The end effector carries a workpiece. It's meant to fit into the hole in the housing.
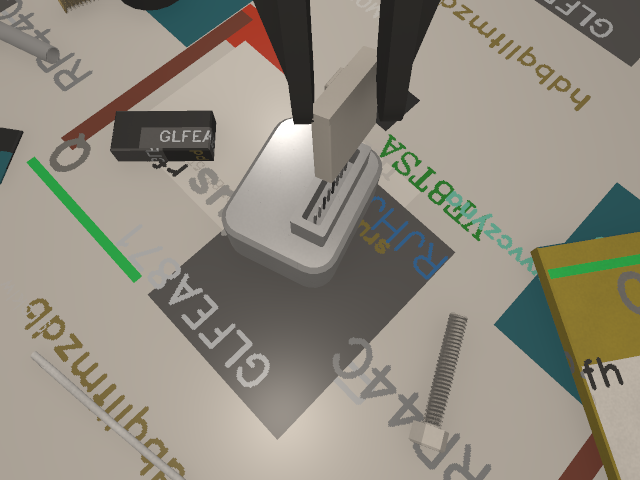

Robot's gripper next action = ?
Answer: Tilt the workpiece's top 6° right and 14° to the near side, pivoting on its leading end. Turn it 4° counterclockwise, as seen from its top. Shift the workpiece 2.9 mm left and 8.6 mm to the near side. Then slide it straight in.

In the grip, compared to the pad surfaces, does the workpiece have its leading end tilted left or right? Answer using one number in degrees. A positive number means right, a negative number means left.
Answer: 0

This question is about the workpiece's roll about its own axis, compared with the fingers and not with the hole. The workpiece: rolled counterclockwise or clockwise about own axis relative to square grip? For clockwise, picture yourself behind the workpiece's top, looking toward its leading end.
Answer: Clockwise

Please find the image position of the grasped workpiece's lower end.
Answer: (346, 149)

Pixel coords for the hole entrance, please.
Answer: (331, 182)

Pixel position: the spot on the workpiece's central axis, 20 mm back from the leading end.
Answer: (347, 91)

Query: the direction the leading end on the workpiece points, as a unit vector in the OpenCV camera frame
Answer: [0.04, 0.56, 0.83]

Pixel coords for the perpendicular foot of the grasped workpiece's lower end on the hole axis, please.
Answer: (332, 174)

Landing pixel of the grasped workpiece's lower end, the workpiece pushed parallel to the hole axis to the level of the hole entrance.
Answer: (345, 158)

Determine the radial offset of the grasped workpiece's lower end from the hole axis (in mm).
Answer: 9.0 mm
